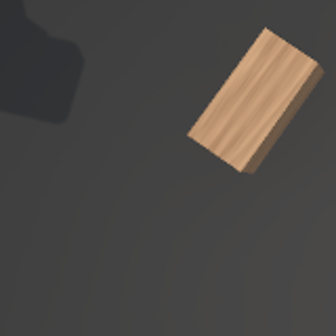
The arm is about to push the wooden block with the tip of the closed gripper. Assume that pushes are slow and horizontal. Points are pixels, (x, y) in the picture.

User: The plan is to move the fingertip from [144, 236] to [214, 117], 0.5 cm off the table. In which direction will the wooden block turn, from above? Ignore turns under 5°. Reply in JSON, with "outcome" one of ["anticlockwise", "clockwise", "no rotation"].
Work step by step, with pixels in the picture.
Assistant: In the picture, it goes mostly up.
The center of mass is at [259, 102].
The push's line passes left of the center of mass.
Pushing up, left of the center of mass, turns it clockwise.
Answer: {"outcome": "clockwise"}
